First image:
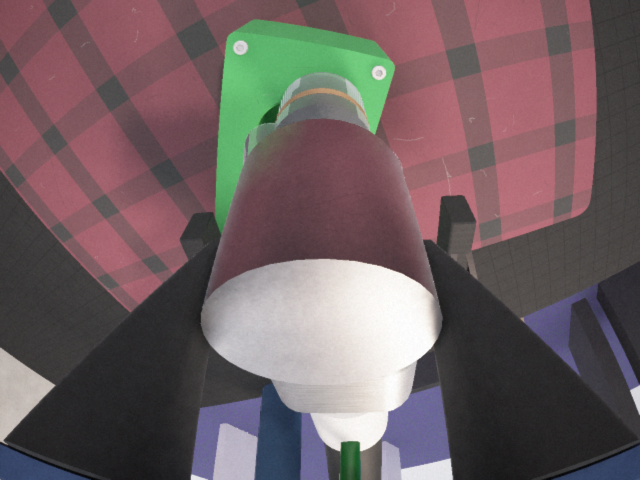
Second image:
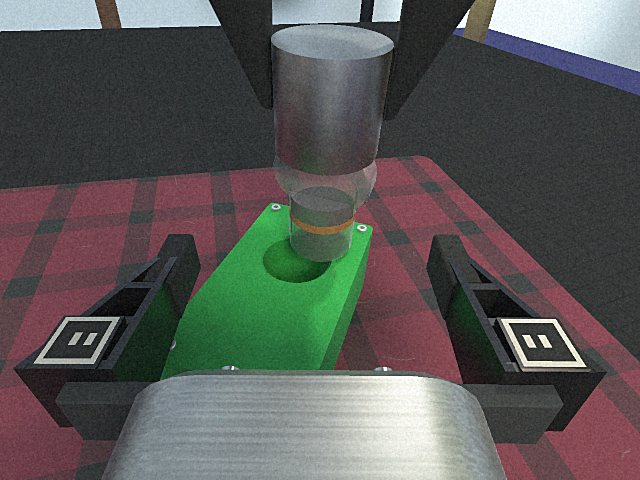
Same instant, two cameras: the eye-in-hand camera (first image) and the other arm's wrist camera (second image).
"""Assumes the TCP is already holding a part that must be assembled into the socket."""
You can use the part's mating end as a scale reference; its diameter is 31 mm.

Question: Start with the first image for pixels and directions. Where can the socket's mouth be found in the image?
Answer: (296, 139)
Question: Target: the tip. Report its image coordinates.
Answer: (321, 109)
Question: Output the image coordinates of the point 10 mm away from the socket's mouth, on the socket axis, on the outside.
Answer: (294, 150)
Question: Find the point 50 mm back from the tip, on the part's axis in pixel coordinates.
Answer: (321, 188)
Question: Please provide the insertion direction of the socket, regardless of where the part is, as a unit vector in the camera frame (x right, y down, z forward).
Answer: [0.00, -0.66, 0.75]
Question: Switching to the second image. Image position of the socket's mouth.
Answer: (296, 257)
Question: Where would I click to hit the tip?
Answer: (320, 241)
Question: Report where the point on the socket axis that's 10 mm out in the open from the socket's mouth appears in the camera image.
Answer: (296, 241)
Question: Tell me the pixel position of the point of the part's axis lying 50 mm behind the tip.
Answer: (325, 153)
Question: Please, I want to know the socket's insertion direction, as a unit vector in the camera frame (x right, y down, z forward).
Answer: [-0.05, 0.78, 0.62]
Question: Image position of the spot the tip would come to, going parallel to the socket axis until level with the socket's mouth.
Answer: (320, 242)
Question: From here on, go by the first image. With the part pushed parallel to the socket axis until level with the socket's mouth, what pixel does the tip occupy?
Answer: (321, 108)
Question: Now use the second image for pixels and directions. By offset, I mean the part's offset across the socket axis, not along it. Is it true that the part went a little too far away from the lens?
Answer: Yes
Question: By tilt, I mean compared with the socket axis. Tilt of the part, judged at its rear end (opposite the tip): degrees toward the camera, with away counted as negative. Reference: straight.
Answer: 3.3°
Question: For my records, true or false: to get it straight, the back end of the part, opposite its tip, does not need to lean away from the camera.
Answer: False
